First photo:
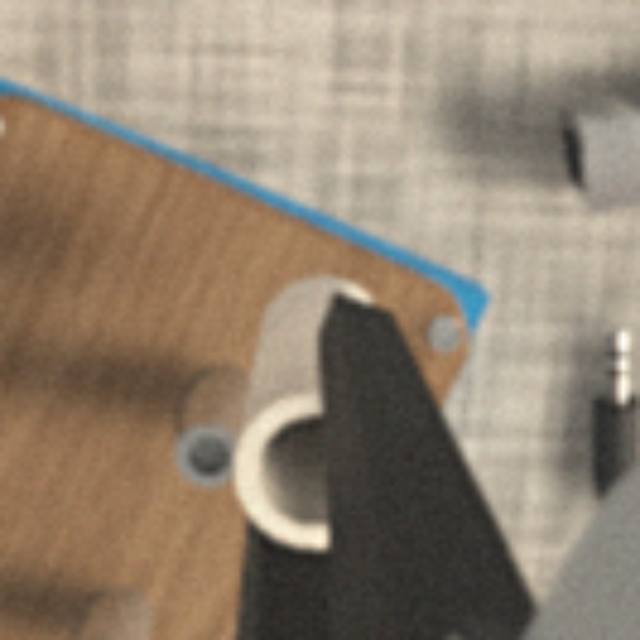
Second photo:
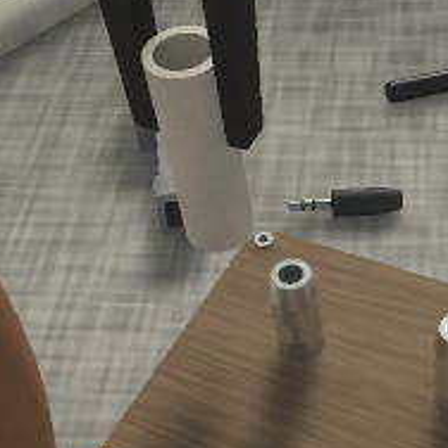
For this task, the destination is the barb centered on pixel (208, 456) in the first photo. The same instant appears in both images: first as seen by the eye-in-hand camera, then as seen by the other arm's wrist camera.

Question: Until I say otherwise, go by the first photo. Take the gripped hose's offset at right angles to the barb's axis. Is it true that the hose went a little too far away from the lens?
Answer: No
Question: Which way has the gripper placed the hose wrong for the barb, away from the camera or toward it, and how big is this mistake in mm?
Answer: Toward the camera, 21 mm.
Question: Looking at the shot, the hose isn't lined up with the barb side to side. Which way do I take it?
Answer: Left
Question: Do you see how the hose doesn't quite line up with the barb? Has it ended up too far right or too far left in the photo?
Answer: It's ended up too far right.
